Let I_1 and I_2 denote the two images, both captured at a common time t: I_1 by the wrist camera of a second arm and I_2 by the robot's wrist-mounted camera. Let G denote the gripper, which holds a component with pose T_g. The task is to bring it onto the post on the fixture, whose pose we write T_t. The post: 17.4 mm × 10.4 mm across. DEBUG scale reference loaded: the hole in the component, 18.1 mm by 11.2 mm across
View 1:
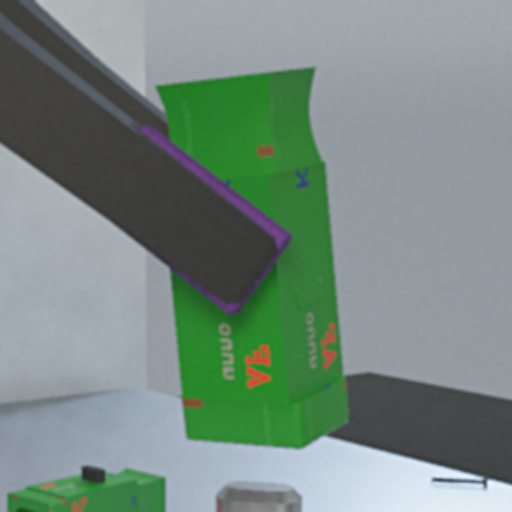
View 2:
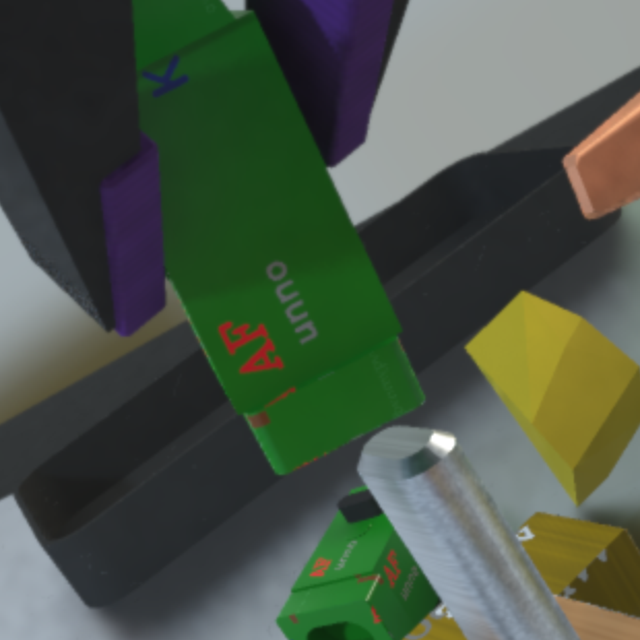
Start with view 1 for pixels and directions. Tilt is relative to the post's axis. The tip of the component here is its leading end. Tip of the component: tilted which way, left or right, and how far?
6° to the right
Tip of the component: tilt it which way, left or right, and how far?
6° to the left
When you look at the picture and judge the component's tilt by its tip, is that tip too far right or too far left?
The tip is too far right.
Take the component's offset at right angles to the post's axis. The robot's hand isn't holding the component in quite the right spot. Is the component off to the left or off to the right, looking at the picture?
It's off to the right.
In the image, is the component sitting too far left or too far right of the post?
Right
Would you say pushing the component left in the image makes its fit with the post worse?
No
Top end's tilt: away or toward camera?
toward
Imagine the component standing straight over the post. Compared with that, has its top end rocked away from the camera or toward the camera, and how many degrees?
Toward the camera, 4 degrees.
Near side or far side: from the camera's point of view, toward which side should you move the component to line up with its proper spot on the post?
Near side
